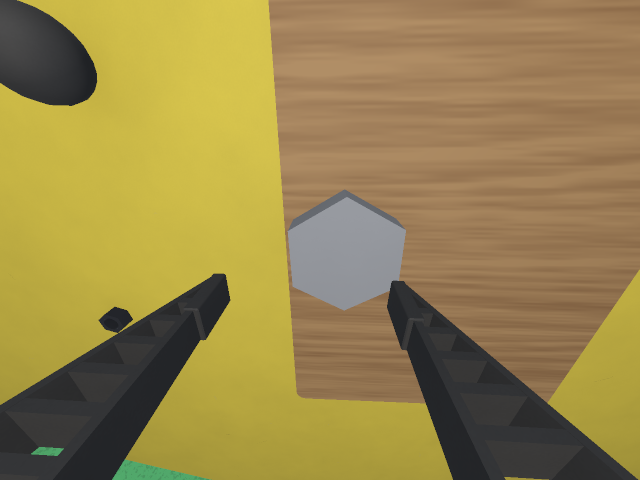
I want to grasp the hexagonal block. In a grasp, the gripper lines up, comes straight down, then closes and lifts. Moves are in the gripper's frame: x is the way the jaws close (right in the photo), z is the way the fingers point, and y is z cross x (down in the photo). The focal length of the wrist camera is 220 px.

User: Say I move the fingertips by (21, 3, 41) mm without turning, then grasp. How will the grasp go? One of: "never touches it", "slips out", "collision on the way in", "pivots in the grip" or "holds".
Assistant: holds

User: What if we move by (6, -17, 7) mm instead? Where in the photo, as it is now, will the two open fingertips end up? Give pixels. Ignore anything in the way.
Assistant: (240, 252) and (402, 259)

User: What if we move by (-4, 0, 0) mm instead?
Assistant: (221, 287) and (381, 294)

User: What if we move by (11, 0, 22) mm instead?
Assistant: (261, 266) and (398, 271)

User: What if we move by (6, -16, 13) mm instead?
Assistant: (245, 247) and (399, 253)
